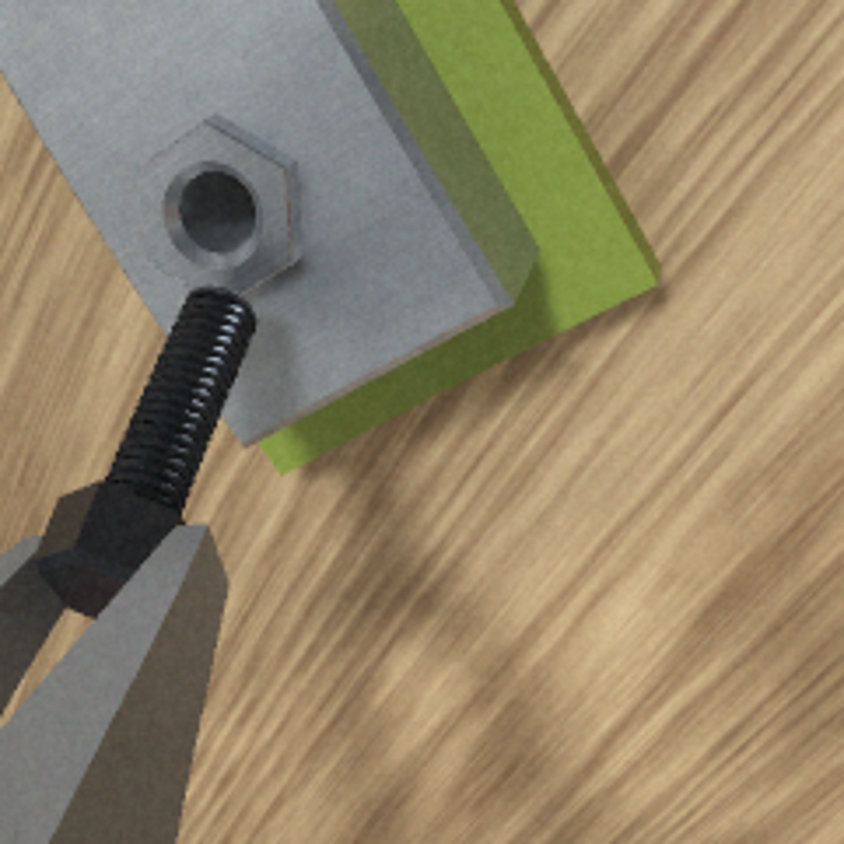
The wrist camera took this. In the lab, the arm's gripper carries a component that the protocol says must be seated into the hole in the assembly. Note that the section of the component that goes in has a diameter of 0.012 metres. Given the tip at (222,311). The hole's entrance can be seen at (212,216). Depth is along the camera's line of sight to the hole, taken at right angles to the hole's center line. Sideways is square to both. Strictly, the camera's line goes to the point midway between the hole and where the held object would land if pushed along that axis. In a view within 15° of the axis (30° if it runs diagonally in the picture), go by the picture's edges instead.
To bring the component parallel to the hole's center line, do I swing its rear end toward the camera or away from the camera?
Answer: Toward

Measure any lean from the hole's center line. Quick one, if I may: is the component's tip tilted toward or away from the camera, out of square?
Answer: Toward

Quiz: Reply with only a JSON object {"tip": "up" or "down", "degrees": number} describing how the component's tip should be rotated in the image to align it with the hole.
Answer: {"tip": "down", "degrees": 19}

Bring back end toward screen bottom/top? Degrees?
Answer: Toward screen top, 19°
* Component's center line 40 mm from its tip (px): (127,538)
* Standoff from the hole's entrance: 6.5 mm
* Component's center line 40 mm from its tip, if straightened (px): (101,434)
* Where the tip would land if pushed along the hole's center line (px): (238,295)
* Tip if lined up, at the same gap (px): (194,229)
